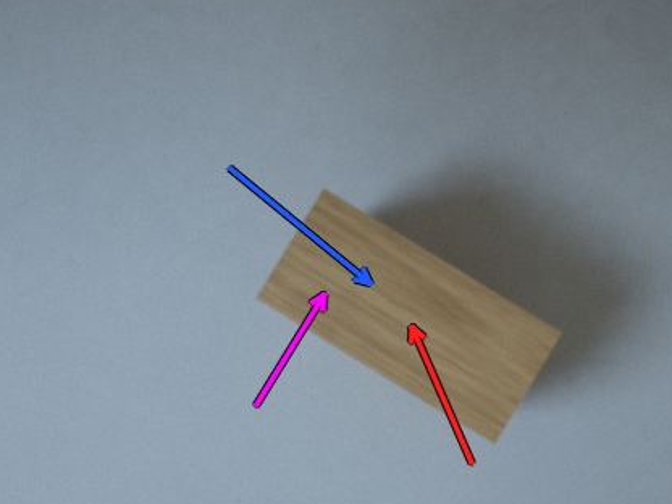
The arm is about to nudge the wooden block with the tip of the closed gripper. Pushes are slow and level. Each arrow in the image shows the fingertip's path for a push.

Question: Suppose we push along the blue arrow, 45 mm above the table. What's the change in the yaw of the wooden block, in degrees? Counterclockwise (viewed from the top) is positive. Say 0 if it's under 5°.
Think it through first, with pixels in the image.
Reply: The push goes from (230, 168) to (369, 282).
In the image, it goes mostly right.
The center of mass is at (408, 318).
The push's line passes through the center of mass.
Pushing right, through the center of mass, slides it with almost no turn.
Answer: 0
